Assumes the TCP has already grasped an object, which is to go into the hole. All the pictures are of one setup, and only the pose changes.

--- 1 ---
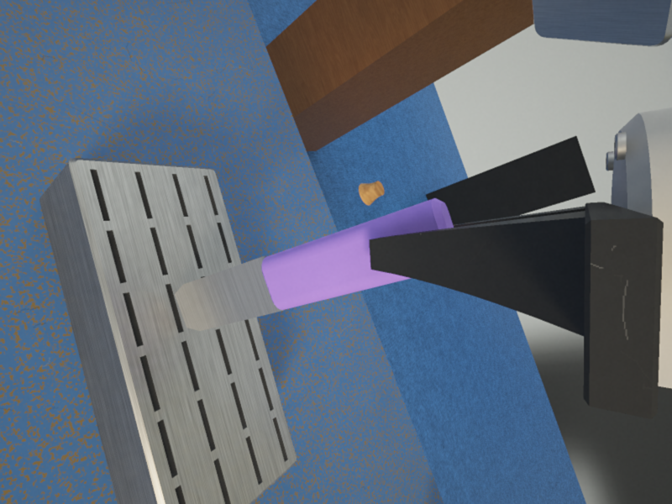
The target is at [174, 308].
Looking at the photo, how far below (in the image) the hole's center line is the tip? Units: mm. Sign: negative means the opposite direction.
+2.2
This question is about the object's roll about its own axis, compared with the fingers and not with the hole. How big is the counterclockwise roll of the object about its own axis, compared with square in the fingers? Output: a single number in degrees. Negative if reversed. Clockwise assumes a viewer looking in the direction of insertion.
+6

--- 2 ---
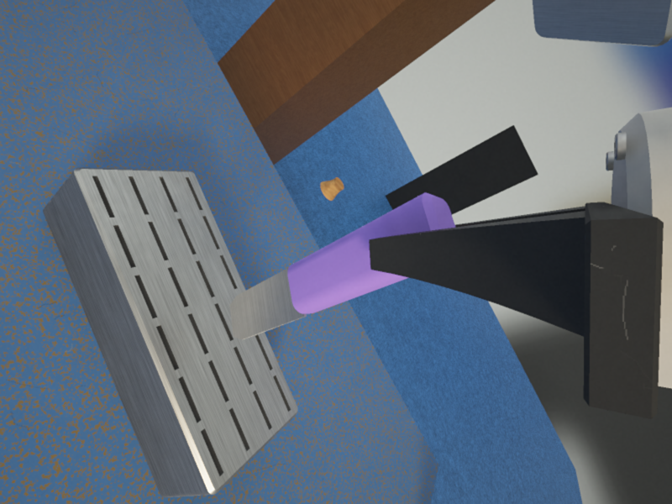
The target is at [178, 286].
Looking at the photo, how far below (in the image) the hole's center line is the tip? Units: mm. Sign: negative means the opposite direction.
+29.4
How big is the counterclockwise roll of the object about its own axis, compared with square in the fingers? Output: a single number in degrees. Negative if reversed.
-14

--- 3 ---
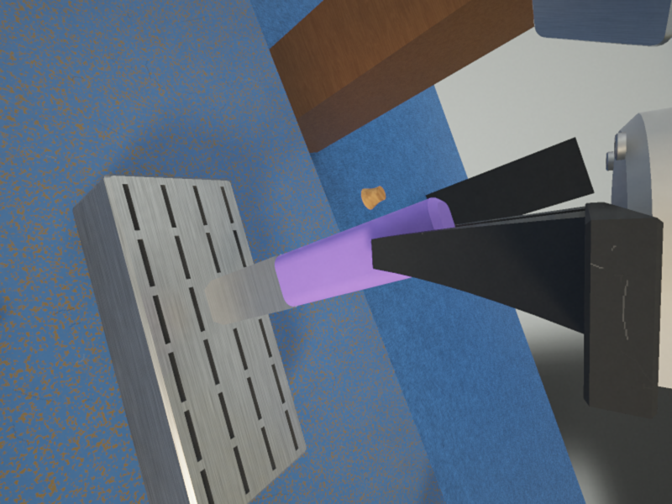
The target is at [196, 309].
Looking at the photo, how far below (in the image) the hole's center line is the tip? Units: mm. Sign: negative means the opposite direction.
0.0
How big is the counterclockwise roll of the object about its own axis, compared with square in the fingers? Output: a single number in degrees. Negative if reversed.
0
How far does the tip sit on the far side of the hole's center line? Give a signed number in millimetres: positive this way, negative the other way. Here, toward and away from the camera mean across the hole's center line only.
0.0

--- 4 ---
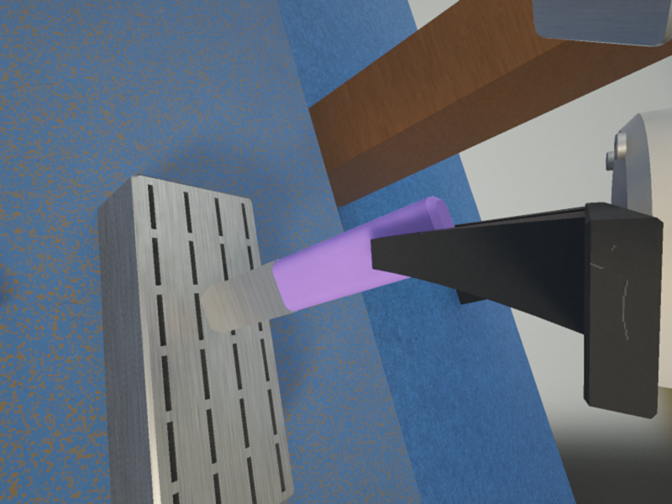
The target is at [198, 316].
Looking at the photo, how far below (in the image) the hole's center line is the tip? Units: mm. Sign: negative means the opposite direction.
0.0
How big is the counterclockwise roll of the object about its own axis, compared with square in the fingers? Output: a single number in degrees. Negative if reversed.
+4
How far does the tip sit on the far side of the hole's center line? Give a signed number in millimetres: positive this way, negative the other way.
0.0

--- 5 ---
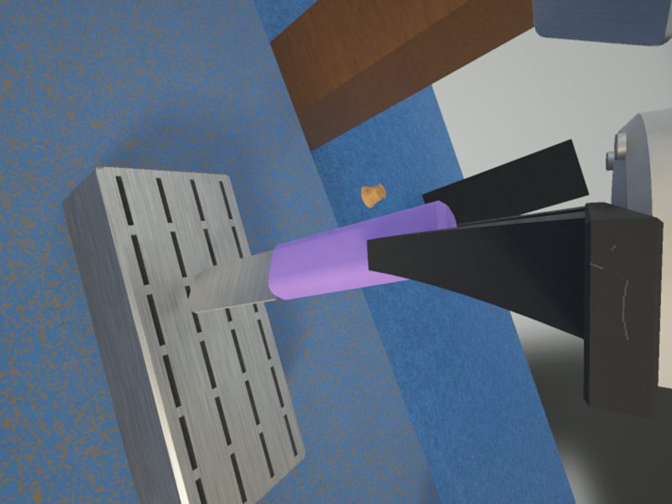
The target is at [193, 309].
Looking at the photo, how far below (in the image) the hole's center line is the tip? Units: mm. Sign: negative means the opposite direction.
-8.1
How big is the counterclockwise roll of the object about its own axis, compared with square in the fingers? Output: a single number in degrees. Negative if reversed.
-32
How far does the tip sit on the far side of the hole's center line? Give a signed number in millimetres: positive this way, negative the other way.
-1.6

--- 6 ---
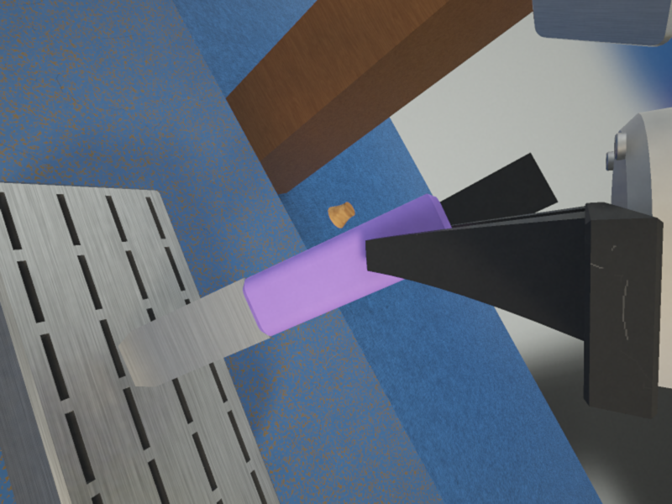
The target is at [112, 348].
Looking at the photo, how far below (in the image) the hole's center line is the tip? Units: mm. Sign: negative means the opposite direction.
+8.7
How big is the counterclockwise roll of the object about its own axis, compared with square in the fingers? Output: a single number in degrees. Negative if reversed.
+6
